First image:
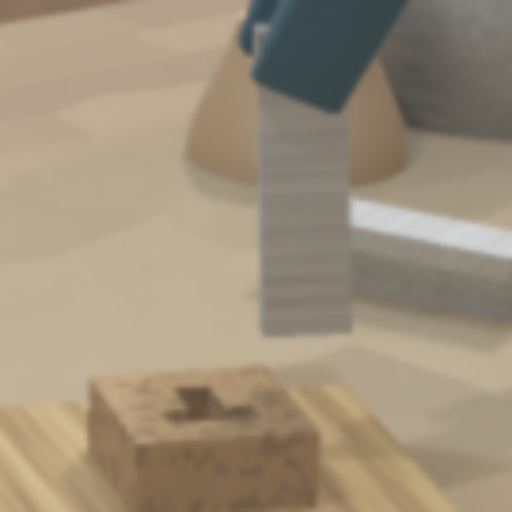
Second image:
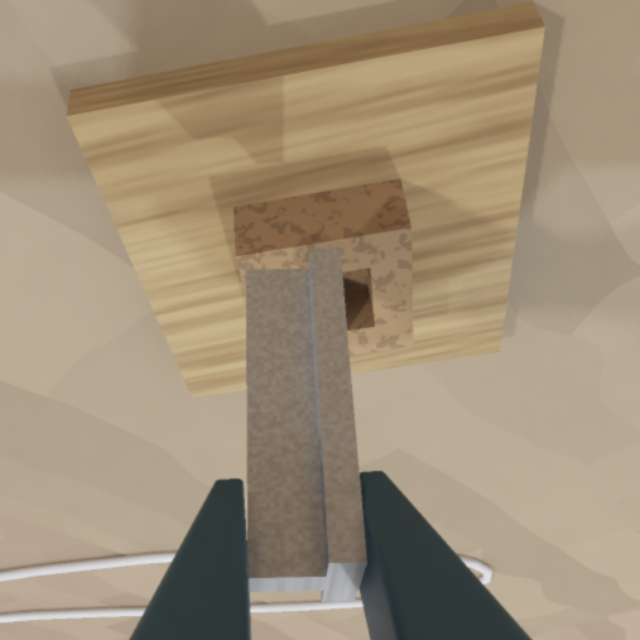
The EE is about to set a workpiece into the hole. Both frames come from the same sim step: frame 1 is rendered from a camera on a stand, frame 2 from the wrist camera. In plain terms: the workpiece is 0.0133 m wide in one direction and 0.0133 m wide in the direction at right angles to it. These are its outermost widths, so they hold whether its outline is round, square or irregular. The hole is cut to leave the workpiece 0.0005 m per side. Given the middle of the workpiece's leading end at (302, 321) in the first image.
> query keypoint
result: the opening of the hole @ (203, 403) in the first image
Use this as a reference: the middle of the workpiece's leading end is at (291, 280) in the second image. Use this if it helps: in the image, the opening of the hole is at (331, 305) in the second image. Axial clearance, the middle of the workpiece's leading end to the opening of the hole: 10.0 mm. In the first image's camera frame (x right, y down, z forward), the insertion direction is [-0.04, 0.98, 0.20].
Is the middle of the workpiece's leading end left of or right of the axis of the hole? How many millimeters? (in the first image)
14.3 mm right

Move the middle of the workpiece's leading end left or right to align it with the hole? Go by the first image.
left

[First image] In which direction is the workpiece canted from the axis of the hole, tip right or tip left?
right

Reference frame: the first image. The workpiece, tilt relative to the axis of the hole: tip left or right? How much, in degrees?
3.7° right

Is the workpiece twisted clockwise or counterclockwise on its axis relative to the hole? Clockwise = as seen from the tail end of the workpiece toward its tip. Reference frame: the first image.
clockwise

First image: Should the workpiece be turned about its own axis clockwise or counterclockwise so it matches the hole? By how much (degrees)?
10.0° counterclockwise

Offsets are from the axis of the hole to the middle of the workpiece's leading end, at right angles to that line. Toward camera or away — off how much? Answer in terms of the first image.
10.0 mm away from the camera.

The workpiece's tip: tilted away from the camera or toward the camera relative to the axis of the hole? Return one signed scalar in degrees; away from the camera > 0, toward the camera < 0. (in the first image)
-1.3

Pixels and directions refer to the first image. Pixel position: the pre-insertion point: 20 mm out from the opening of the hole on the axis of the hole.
(208, 276)

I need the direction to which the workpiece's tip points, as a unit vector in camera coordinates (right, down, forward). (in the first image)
[0.02, 0.98, 0.18]

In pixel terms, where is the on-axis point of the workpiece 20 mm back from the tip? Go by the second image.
(296, 393)

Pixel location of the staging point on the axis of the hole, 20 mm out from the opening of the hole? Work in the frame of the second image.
(343, 397)

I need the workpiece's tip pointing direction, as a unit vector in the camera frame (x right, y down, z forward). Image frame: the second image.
[-0.04, -0.89, 0.46]

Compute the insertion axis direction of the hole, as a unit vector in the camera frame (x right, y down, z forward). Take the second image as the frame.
[-0.07, -0.86, 0.51]

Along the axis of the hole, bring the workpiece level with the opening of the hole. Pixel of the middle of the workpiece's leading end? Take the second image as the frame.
(287, 234)

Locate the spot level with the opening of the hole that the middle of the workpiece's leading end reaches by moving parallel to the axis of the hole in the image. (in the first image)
(299, 384)
